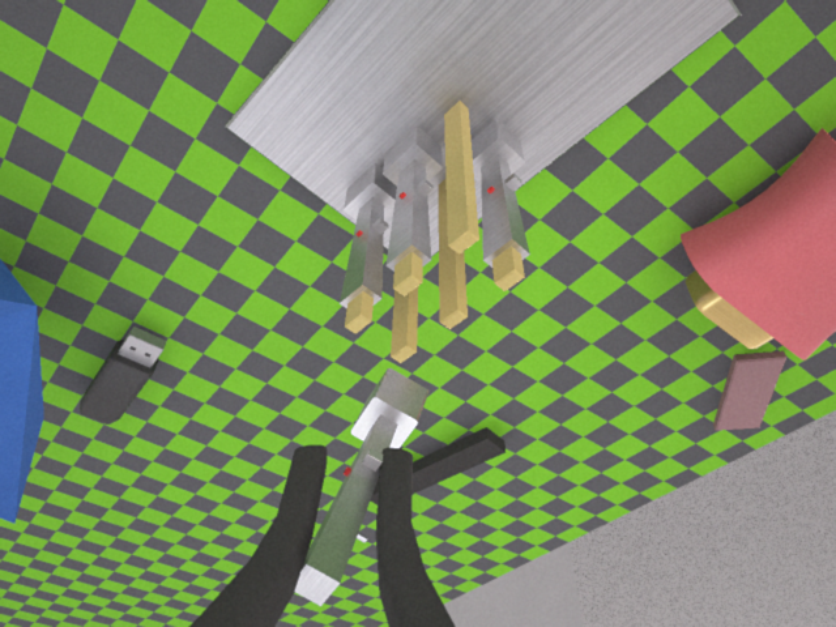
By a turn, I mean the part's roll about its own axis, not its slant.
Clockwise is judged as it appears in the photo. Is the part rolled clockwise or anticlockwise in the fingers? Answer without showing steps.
clockwise
